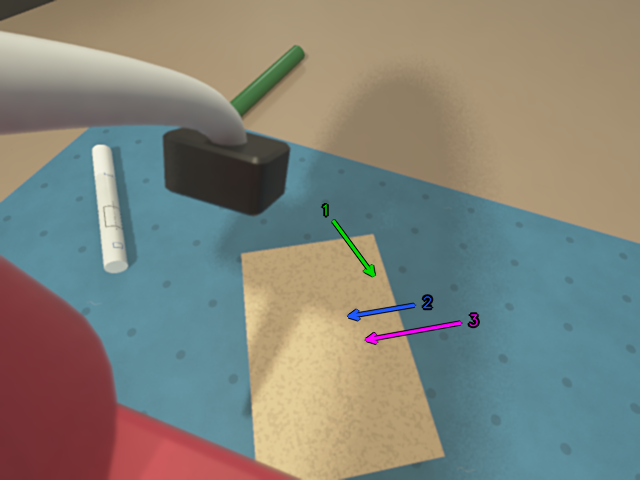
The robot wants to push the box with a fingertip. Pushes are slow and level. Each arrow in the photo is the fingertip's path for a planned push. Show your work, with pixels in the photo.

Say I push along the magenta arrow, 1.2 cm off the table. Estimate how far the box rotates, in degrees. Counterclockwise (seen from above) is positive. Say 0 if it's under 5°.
Center of mass: (326, 346)
Path: (460, 323) to (367, 339)
The line of the push goes through the center of mass.
That leaves almost no lever to turn it.
Answer: 0
